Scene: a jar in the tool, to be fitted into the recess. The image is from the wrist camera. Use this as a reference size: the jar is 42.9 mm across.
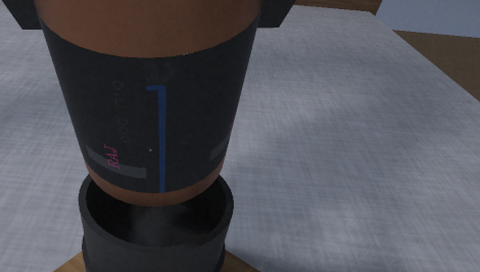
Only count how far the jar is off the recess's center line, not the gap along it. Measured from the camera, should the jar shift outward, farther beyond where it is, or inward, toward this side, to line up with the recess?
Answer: Inward
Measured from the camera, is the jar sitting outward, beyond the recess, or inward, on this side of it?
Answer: Outward
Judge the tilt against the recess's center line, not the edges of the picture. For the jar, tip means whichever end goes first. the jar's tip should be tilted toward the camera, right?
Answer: yes
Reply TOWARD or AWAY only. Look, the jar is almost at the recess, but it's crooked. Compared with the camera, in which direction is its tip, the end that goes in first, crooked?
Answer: AWAY
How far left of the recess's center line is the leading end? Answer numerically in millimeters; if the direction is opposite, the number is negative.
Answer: 1.4
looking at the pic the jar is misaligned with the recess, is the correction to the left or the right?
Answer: to the right
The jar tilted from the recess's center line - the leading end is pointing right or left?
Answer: right
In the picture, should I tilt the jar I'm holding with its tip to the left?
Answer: Yes
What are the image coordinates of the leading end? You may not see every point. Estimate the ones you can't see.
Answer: [154, 152]
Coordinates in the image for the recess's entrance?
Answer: [156, 194]
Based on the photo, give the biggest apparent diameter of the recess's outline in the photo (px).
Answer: 140 px
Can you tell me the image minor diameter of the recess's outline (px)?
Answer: 92 px
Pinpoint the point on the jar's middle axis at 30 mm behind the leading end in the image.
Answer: [151, 58]
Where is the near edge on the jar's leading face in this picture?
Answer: [152, 204]
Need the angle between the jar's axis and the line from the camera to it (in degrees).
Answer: 43 degrees
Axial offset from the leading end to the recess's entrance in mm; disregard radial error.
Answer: 14.7 mm
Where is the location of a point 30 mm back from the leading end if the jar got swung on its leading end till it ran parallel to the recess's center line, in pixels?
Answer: [159, 43]
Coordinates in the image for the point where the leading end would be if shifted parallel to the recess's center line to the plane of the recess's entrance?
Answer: [153, 189]
